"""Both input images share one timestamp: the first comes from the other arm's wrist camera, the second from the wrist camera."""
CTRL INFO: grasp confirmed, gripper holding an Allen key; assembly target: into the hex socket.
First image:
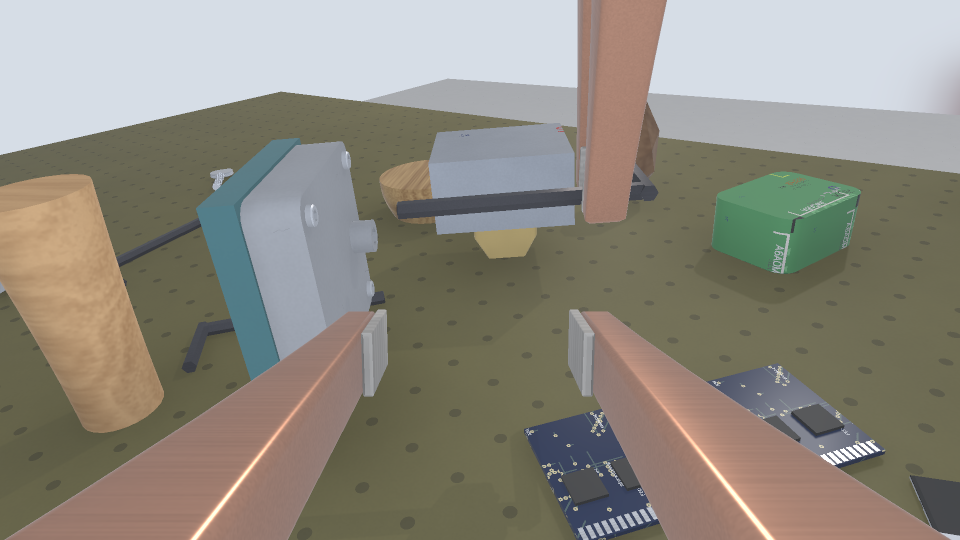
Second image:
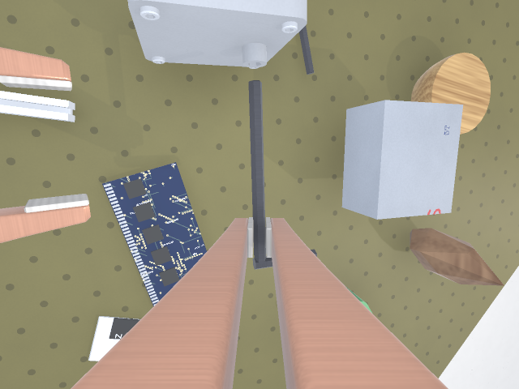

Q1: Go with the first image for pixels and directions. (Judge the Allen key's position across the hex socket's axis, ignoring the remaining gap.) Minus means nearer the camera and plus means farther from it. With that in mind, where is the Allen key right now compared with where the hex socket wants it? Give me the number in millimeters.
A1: -5.6 mm
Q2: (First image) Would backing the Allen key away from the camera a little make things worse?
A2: No
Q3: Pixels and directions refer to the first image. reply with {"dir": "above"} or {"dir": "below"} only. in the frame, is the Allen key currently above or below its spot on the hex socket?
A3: {"dir": "above"}
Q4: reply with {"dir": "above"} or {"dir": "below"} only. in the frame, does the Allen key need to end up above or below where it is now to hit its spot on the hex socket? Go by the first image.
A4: {"dir": "below"}
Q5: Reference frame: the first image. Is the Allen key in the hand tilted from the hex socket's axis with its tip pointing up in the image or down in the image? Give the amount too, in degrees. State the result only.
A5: 0.1° up
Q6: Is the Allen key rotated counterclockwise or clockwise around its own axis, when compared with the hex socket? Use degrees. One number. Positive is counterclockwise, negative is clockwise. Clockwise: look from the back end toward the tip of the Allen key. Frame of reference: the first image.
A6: 0.0
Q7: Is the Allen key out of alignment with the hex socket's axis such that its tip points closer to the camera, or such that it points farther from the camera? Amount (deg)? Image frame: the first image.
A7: 0.1° farther
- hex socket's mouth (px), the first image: x=374, y=235
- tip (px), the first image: x=397, y=210
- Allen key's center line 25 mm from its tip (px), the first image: x=482, y=203
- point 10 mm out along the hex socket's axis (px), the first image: x=407, y=233
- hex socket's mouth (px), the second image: x=254, y=64
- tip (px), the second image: x=255, y=81
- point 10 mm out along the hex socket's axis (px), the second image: x=255, y=90
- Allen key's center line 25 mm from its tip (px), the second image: x=257, y=148
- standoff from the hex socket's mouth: 0.86 cm
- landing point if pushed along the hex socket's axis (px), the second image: x=254, y=57
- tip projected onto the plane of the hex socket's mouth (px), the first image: x=368, y=212
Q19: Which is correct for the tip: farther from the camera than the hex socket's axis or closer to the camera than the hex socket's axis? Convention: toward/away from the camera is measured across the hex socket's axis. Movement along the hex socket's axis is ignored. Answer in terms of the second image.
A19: closer
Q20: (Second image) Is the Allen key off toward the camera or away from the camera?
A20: toward the camera
